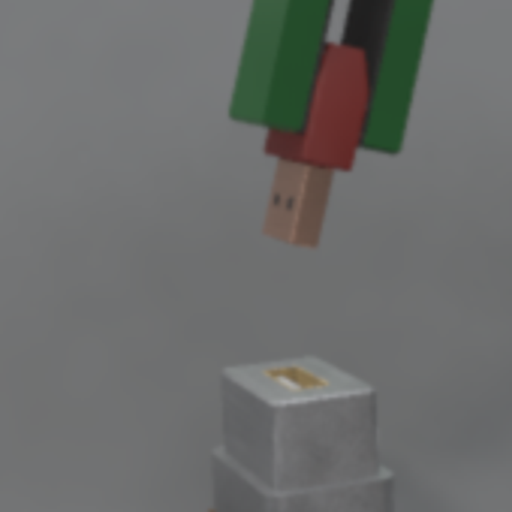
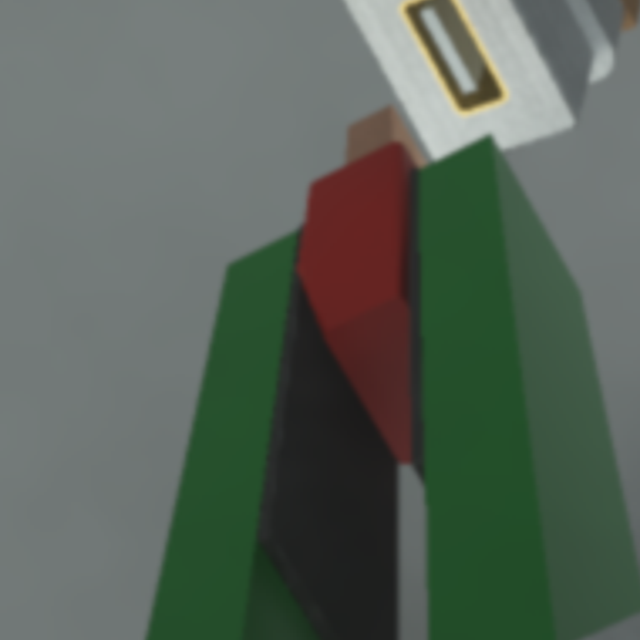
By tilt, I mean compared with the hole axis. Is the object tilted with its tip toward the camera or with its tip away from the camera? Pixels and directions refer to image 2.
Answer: It's tilted 12° with its tip away from the camera.

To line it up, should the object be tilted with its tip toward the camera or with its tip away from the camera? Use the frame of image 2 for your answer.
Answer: Tilt it 12° with its tip toward the camera.

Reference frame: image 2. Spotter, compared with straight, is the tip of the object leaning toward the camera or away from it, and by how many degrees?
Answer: Away from the camera, 12°

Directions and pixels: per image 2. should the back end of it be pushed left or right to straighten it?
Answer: left
